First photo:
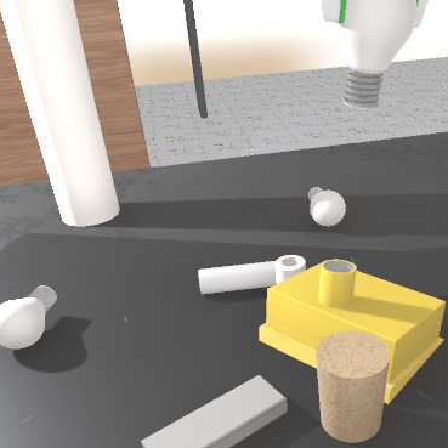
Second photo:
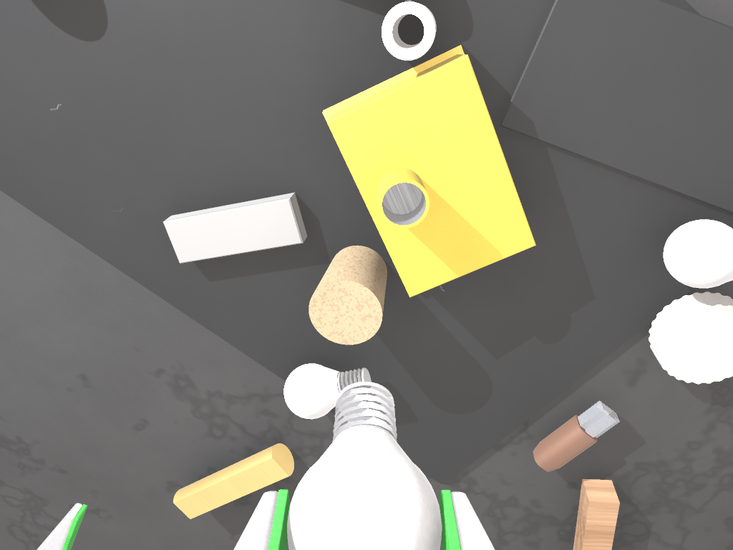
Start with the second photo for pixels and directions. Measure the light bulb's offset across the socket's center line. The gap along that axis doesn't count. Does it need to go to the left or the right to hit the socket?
right

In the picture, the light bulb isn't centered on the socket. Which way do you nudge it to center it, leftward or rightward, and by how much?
Rightward, 16.7 mm

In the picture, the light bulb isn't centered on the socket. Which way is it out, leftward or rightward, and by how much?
Leftward, 16.7 mm

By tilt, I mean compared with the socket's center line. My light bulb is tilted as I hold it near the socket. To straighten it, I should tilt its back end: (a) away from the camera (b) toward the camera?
b

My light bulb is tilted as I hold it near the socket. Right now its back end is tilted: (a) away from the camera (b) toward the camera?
a

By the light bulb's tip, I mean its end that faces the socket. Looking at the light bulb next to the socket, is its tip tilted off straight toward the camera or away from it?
Its tip is tilted off toward the camera.

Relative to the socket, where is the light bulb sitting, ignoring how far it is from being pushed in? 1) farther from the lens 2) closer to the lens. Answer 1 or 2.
1

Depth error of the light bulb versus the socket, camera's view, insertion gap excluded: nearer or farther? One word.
farther

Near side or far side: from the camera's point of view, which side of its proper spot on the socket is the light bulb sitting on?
Far side
